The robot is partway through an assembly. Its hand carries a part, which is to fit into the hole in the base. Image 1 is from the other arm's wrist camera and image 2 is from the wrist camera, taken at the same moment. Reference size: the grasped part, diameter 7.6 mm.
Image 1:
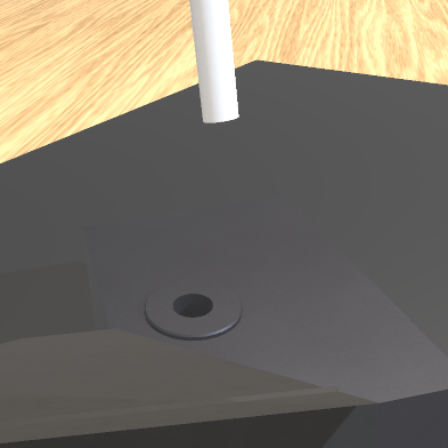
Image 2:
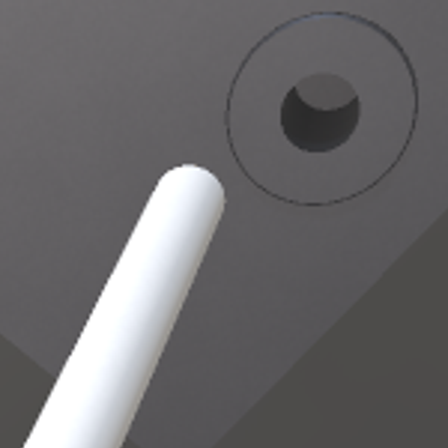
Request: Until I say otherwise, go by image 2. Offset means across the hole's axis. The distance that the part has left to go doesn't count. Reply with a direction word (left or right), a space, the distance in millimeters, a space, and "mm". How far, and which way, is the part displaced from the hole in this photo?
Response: left 11.2 mm
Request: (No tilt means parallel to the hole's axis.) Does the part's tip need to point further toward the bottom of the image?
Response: Yes
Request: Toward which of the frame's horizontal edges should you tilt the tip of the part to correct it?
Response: Toward the bottom edge
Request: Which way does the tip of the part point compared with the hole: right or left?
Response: Right
